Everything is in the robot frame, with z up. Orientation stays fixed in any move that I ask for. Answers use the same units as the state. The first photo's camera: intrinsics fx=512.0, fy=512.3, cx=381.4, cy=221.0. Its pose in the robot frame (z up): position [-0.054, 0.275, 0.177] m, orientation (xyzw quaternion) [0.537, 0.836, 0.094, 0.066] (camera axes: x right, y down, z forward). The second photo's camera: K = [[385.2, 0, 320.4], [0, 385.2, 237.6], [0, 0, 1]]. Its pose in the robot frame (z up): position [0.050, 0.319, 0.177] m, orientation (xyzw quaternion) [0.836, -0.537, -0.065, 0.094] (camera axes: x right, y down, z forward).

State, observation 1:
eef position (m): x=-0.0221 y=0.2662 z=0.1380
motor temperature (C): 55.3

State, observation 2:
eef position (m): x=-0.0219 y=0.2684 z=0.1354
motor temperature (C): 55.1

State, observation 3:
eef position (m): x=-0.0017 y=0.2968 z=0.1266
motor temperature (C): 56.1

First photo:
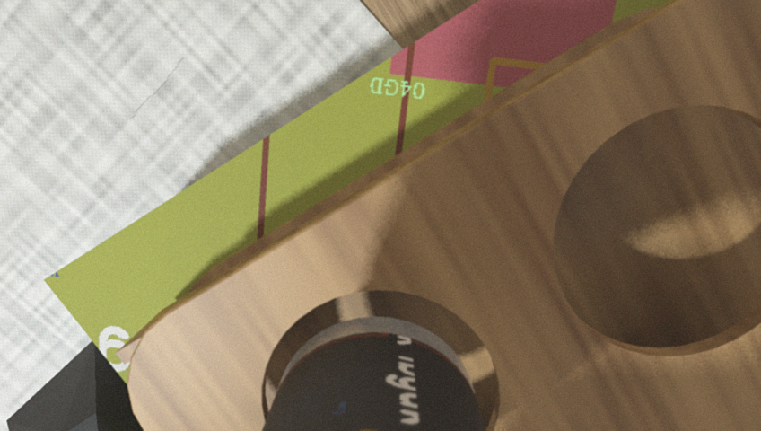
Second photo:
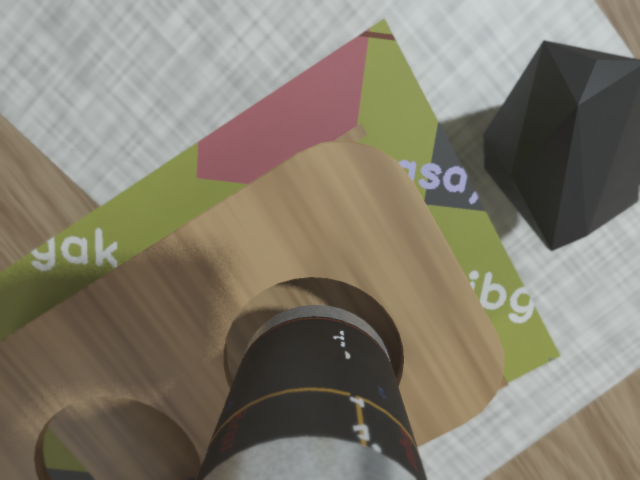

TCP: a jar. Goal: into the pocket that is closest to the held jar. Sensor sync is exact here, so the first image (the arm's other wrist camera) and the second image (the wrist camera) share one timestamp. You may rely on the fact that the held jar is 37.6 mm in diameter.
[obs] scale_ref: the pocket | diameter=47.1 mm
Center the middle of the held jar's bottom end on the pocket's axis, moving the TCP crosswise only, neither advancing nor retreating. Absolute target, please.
x=-0.0011 y=0.2979 z=0.1266
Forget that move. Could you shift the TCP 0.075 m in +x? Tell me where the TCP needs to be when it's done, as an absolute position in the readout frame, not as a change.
x=0.0733 y=0.2968 z=0.1266
